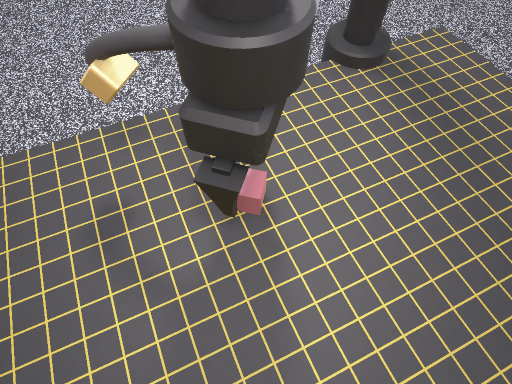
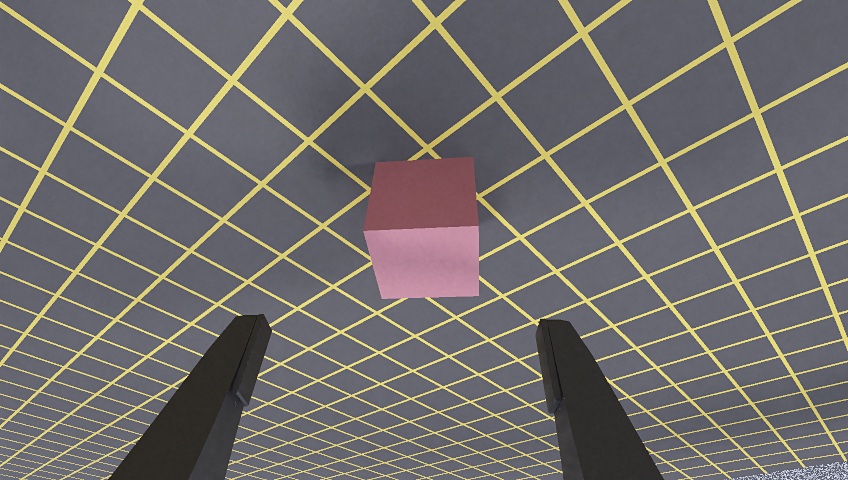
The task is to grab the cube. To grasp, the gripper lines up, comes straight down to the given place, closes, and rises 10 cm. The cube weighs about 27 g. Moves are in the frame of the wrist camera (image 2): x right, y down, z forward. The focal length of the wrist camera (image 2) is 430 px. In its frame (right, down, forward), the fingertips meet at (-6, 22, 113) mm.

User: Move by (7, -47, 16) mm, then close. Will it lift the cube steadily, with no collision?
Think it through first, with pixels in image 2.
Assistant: Open fingertips: (312, 156) and (547, 157)
Their height above the table: 5 mm
Way in: clear.
The fingers overlap it by 26 mm from their tips.
They only catch its edge, so the first finger pushes it aside.
Answer: No

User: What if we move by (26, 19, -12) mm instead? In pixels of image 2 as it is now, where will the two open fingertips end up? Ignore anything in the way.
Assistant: (360, 411) and (664, 418)
